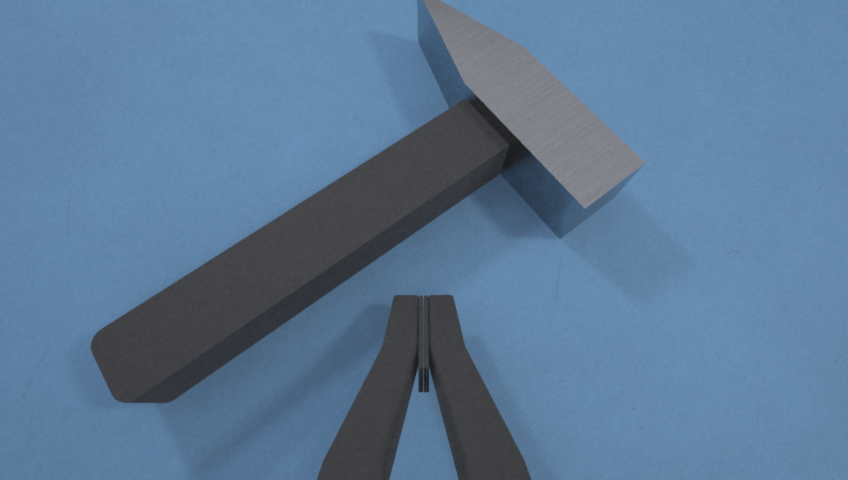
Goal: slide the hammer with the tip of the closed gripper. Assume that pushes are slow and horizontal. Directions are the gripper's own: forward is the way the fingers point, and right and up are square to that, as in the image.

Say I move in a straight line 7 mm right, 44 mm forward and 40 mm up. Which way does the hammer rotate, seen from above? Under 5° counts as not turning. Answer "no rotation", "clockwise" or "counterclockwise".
clockwise

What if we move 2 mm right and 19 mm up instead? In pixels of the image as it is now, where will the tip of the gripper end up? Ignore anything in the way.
(429, 259)

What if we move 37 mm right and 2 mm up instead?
(526, 302)
